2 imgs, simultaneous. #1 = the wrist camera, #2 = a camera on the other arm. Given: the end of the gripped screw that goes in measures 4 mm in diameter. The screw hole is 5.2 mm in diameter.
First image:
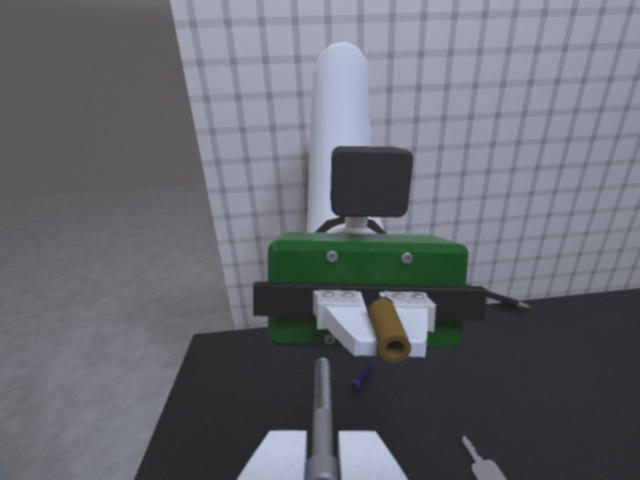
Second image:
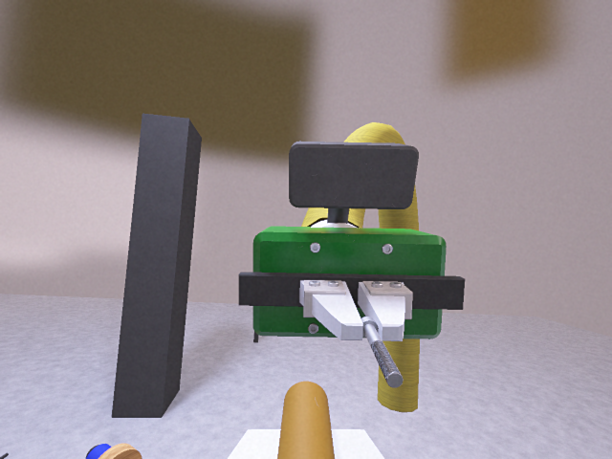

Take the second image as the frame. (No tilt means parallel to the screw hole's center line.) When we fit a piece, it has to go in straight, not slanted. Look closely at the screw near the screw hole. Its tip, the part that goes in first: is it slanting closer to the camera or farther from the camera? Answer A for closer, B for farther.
B
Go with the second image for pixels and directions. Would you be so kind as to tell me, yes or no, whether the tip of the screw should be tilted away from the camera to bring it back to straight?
No
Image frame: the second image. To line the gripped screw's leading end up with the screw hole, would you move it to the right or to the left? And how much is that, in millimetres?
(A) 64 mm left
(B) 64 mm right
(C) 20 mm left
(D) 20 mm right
C
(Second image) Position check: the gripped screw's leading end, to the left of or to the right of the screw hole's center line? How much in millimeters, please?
Right, 20 mm
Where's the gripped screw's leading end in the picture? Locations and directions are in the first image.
(322, 364)
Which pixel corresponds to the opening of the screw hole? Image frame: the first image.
(395, 349)
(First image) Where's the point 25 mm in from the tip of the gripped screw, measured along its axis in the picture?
(322, 451)
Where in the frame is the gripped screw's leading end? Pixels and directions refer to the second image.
(394, 380)
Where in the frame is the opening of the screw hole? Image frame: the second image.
(306, 402)
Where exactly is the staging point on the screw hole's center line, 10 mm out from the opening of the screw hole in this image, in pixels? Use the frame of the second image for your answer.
(306, 377)
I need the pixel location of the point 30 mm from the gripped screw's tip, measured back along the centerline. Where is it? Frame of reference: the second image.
(368, 327)
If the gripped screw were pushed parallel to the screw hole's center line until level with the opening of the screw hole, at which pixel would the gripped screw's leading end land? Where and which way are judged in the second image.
(405, 400)
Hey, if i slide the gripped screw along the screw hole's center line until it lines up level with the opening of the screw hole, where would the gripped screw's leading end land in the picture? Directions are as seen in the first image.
(322, 346)
